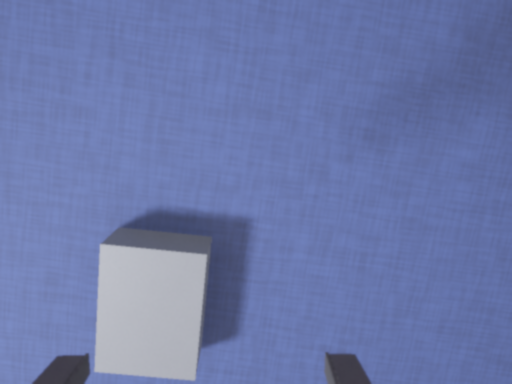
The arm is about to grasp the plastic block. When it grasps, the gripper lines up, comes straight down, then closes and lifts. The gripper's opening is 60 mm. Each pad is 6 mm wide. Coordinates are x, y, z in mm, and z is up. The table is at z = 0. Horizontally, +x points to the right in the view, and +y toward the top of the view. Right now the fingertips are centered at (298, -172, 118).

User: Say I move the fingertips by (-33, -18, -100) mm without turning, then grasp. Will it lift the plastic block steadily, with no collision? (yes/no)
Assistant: yes
